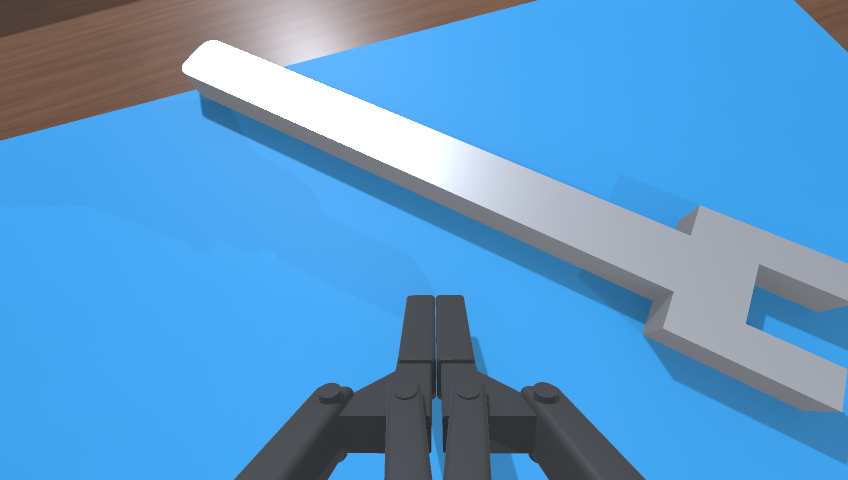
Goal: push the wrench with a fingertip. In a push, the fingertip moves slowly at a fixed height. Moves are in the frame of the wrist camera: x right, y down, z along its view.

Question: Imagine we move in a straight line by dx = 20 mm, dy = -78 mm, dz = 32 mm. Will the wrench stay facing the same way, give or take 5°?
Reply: No

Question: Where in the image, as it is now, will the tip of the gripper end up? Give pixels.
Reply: (482, 101)

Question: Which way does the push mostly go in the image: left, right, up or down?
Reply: up

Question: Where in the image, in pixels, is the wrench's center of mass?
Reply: (488, 189)

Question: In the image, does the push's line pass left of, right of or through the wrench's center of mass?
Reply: Left of it
